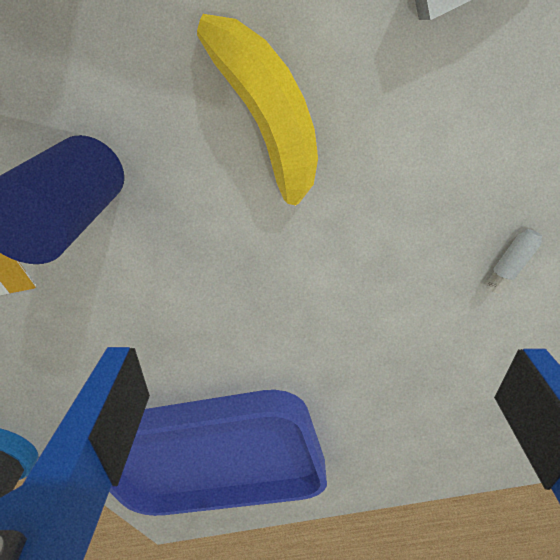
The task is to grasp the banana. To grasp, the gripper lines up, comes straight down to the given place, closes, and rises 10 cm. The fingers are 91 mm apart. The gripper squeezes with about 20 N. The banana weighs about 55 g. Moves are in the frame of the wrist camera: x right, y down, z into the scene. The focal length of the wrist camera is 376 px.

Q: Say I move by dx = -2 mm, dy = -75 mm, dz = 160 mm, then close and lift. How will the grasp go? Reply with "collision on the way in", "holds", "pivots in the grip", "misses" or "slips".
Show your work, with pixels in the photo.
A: Open fingertips: [226, 203] and [361, 203]
Their height above the table: 15 mm
Way in: clear.
The fingers overlap it by 4 mm from their tips.
They meet a corner or a slope.
That's too steep for friction to hold.
Answer: slips
